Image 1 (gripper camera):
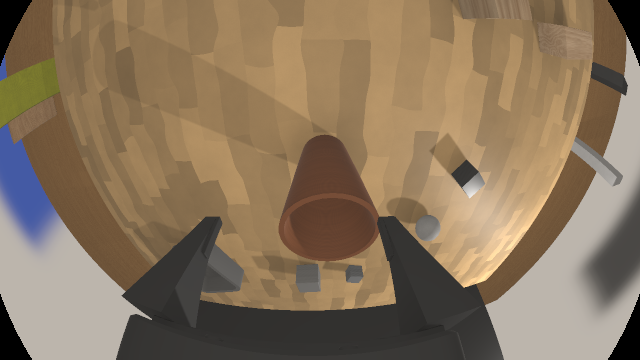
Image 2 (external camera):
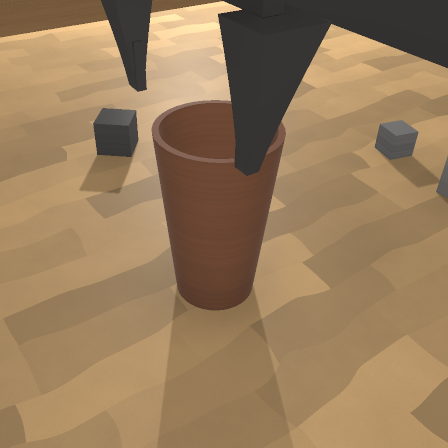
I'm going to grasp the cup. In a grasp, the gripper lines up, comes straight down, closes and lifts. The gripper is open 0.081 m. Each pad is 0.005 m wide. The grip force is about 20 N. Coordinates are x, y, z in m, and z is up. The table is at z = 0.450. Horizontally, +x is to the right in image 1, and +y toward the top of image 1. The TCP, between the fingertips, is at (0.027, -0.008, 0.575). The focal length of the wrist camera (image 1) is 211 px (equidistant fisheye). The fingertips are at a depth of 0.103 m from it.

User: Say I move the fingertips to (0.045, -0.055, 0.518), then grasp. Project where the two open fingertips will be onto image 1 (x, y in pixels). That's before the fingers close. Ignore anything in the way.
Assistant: (278, 212) and (373, 210)

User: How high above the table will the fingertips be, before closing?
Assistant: 0.068 m

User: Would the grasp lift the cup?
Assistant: Yes

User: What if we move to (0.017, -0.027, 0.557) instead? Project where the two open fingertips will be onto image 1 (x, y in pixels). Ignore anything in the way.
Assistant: (224, 220) and (348, 221)

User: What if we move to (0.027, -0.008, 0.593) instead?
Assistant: (210, 246) and (385, 247)

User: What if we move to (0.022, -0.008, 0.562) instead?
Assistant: (219, 204) and (362, 204)
